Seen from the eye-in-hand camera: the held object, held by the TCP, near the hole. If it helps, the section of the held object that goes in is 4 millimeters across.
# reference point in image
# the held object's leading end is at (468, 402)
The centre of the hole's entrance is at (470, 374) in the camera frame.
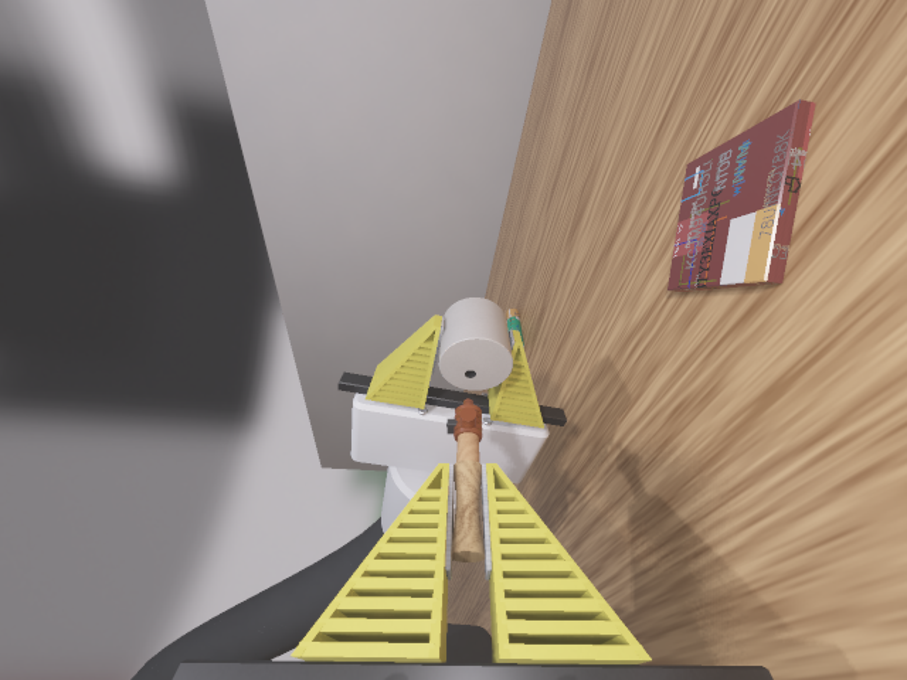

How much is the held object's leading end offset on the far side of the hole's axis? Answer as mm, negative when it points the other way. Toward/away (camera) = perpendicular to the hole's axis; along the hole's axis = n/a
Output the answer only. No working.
-1
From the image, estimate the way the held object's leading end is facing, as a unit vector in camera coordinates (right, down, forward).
[0.02, -0.65, 0.76]
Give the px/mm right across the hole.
2.3
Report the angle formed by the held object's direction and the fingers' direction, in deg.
1°
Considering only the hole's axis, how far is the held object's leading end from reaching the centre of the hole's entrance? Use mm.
15 mm
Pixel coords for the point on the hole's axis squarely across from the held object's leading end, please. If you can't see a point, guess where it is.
(470, 402)
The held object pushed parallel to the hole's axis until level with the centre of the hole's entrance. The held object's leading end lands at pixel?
(468, 373)
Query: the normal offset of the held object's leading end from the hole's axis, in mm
1 mm
